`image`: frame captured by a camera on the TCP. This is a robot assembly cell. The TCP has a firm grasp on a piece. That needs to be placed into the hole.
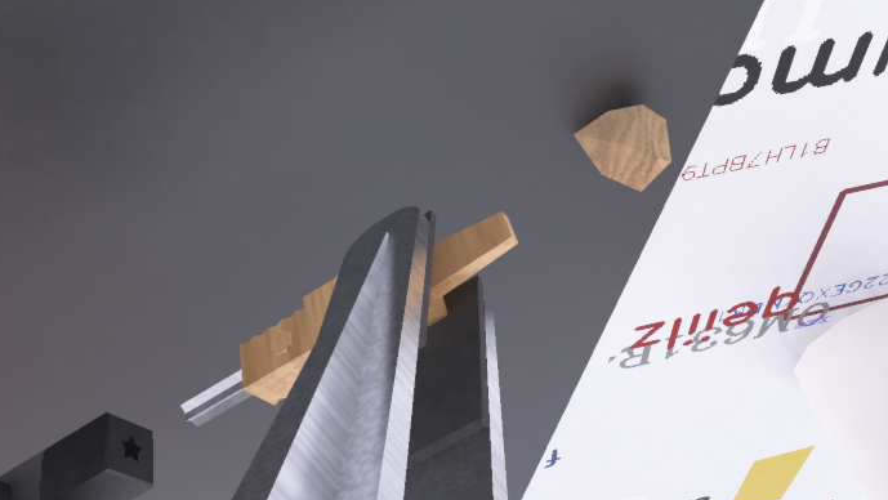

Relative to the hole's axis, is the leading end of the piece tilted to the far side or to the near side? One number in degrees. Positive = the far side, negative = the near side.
0

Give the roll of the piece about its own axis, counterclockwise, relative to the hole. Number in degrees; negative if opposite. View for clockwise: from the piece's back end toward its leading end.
0

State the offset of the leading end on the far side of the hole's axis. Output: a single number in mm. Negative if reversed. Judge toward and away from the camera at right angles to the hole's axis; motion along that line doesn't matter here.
-3.6

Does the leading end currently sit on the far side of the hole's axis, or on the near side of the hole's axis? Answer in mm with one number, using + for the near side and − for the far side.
3.6

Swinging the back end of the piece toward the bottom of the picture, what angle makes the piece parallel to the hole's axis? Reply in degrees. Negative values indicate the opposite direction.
0

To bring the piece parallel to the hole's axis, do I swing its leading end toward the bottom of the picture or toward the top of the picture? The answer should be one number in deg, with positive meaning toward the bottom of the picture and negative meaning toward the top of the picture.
0
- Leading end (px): (190, 413)
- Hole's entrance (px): (131, 449)
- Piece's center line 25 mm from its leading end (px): (313, 341)
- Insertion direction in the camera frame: [-0.84, 0.51, 0.20]
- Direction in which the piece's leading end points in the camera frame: [-0.84, 0.51, 0.20]
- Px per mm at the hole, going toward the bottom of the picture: 5.9
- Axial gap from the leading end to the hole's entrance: 15.5 mm
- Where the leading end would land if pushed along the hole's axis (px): (118, 456)
